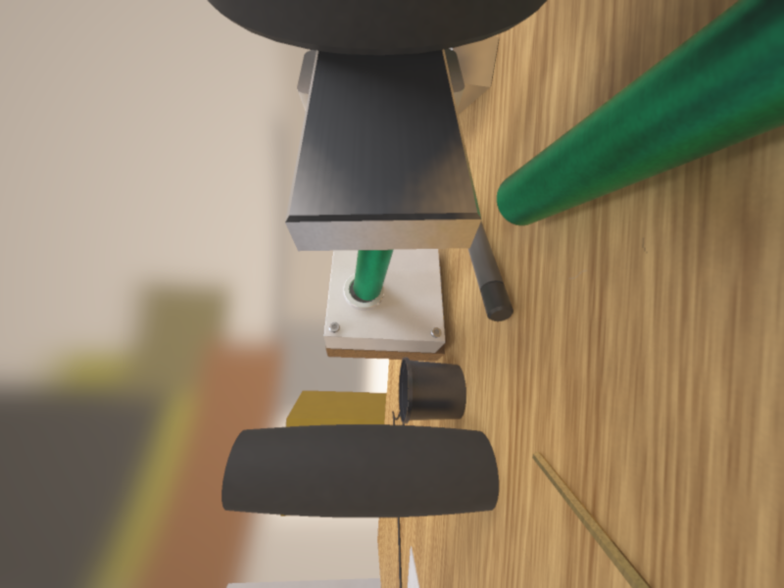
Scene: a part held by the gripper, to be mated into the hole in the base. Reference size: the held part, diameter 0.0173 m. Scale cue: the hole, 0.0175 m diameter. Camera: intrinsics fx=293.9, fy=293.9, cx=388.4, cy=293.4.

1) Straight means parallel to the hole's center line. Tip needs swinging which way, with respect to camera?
Away from the camera.
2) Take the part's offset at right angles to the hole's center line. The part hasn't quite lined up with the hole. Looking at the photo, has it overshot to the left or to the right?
It has overshot to the right.
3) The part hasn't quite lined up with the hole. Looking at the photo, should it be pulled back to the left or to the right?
It should be pulled back to the left.
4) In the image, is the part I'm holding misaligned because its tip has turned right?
No
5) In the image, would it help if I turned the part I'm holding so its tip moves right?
Yes
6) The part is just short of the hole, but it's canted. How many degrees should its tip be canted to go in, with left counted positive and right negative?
-2°
